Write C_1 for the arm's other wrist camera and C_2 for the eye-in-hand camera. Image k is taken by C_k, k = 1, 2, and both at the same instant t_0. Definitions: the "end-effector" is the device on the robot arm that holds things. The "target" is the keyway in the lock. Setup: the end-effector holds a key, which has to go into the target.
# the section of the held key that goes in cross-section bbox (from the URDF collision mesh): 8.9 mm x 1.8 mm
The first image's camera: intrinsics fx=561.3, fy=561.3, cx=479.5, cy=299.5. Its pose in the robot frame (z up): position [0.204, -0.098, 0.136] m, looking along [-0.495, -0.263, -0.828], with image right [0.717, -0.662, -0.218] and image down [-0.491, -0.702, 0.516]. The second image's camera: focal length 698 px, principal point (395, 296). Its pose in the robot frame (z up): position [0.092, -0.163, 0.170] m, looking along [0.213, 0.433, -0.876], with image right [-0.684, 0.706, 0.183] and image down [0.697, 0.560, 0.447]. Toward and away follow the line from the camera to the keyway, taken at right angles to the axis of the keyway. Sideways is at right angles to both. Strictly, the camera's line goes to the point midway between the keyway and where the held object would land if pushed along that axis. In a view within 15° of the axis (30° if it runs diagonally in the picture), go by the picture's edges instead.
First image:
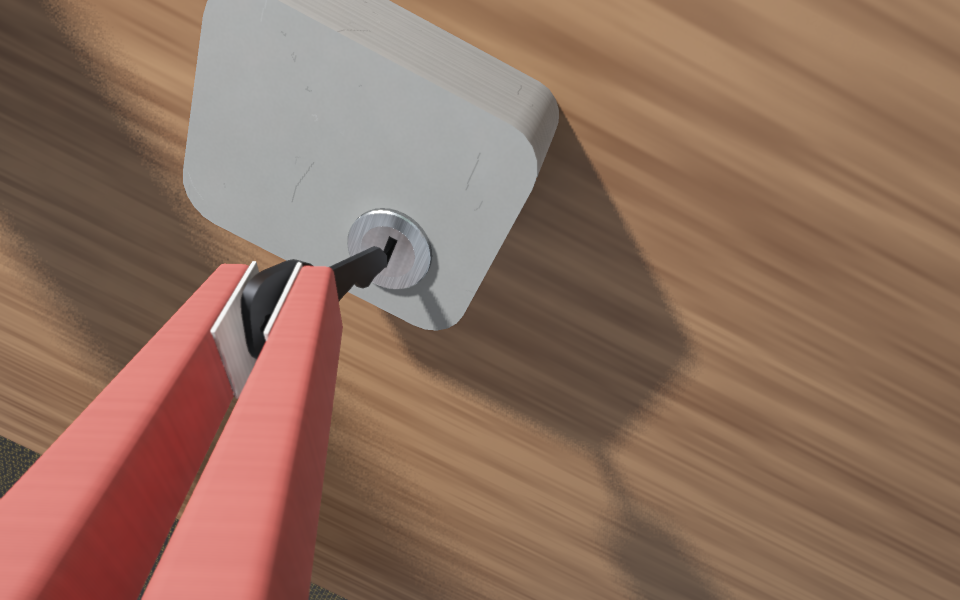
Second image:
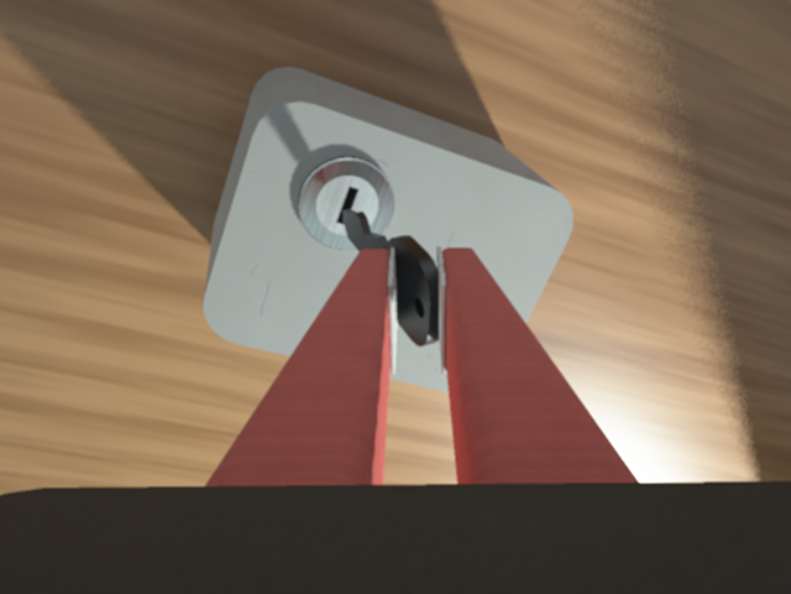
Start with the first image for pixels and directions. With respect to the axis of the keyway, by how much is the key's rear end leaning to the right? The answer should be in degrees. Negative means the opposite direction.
-16

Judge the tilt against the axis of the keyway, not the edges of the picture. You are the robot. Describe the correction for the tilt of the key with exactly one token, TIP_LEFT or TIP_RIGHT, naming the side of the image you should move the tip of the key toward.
TIP_LEFT

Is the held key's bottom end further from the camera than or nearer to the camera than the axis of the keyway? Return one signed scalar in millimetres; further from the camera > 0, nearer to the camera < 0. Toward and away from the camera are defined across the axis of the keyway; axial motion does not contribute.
-0.8

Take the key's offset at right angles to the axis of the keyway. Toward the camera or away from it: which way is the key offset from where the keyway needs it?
Toward

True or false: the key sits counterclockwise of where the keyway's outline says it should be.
True.
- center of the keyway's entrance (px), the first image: (387, 252)
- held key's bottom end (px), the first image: (384, 259)
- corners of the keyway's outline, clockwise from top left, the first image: (389, 235), (397, 240), (386, 268), (378, 263)
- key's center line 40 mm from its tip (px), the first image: (263, 321)
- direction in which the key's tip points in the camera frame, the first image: [0.45, -0.36, 0.82]
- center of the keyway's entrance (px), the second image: (347, 205)
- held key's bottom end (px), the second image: (346, 214)
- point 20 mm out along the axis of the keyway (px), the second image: (359, 237)
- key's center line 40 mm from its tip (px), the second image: (425, 304)
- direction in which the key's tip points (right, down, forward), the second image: [-0.42, -0.51, 0.75]
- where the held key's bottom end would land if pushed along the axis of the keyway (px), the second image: (343, 207)
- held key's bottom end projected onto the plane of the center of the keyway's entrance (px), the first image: (390, 251)
